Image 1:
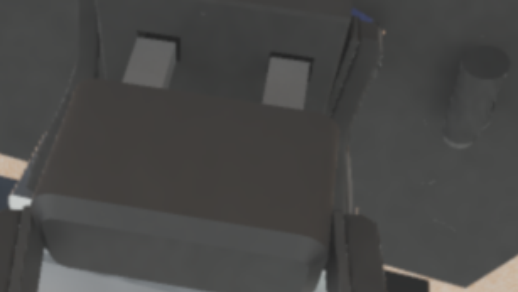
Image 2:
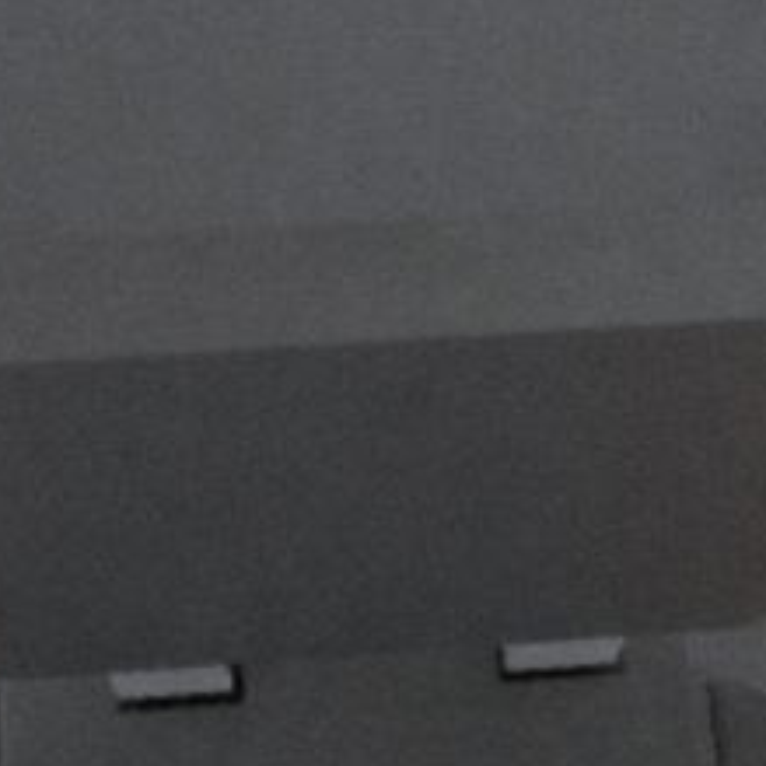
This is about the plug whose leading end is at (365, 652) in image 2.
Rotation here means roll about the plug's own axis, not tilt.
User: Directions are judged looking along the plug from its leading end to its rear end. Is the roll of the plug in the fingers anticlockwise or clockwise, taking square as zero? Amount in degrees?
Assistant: Anticlockwise, 2 degrees
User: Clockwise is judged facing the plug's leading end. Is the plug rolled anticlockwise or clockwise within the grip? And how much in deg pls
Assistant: Anticlockwise, 2 degrees
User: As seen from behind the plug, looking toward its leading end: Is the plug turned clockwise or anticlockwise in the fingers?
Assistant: Clockwise
